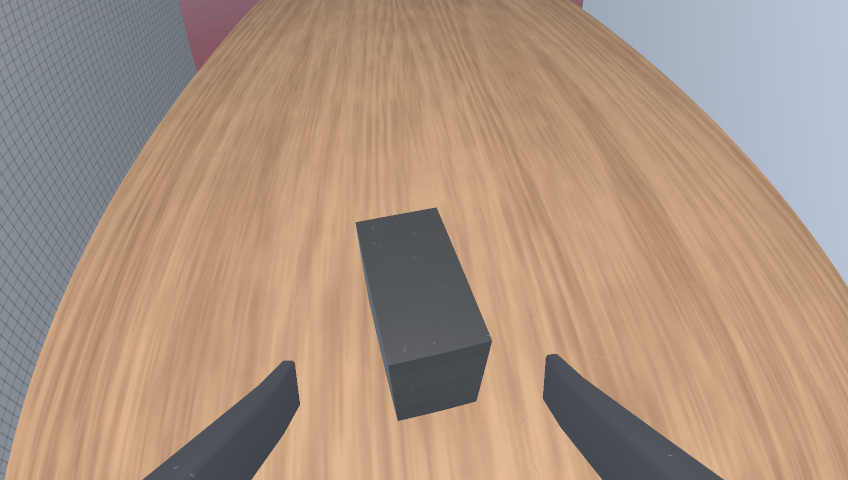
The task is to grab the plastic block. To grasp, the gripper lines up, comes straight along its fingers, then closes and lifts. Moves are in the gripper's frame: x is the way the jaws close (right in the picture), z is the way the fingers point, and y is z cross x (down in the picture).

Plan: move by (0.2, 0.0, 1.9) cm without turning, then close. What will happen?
The fingers miss it, and close on air.

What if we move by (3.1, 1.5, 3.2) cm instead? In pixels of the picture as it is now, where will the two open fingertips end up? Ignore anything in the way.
(400, 383) and (591, 371)

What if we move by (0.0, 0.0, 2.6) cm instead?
(315, 354) and (524, 349)

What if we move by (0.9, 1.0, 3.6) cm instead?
(345, 369) and (539, 363)

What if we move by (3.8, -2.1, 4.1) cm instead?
(416, 287) and (605, 280)

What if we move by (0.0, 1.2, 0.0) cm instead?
(302, 417) and (541, 412)

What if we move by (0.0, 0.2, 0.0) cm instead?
(298, 390) and (543, 384)

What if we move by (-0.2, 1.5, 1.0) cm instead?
(305, 411) and (528, 406)
